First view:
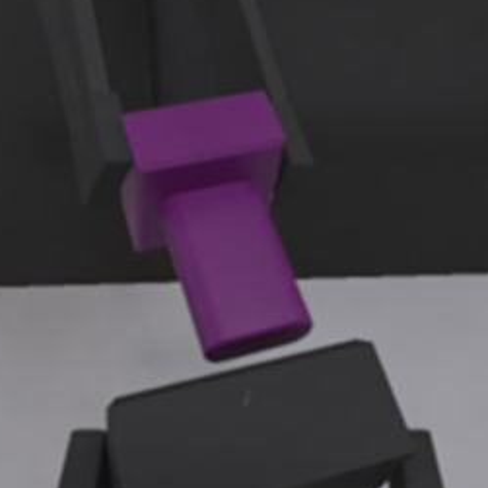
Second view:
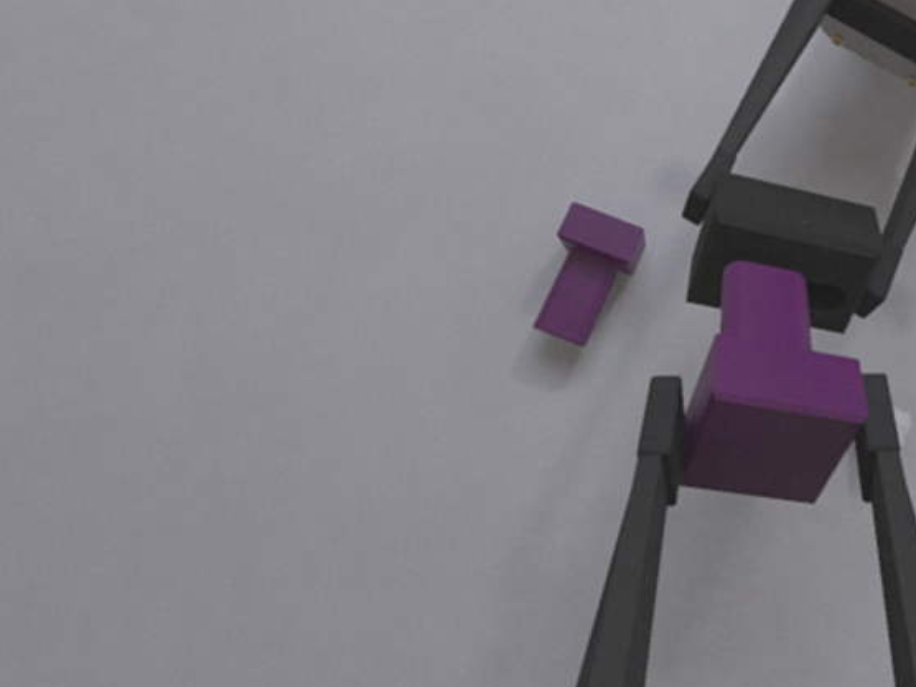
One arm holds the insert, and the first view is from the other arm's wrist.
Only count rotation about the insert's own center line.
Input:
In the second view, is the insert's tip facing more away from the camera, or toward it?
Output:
Away
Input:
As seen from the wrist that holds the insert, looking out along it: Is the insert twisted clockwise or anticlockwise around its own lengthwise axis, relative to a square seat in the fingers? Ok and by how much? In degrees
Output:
17.1 degrees clockwise
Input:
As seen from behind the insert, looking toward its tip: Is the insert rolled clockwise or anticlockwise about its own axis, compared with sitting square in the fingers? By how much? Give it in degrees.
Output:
17.1 degrees clockwise
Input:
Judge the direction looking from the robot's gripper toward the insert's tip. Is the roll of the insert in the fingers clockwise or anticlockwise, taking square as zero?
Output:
Clockwise
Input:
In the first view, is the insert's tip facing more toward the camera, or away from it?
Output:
Toward
